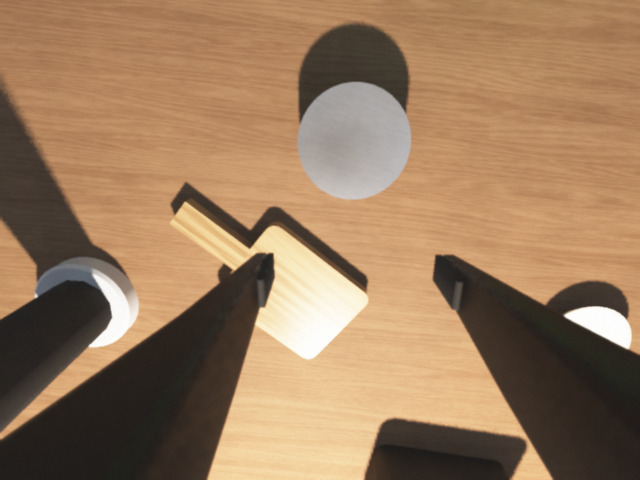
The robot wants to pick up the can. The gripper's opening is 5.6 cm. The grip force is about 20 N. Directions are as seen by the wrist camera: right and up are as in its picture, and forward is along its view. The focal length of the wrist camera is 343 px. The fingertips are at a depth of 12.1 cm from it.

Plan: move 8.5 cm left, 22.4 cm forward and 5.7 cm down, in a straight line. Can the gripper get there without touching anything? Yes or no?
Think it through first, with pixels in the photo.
Path of the gripper's tip: (353, 266) to (247, 305)
Height above the table: 19.1 cm to 0.0 cm
After 22.8 cm, a finger hits the cutting board at (279, 309).
Answer: No

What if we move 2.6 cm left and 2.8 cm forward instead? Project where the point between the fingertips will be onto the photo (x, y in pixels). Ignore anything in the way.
(287, 261)

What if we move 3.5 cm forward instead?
(346, 260)

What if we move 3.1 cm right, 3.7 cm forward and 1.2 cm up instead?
(414, 233)

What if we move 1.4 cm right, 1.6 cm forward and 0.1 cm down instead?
(385, 265)
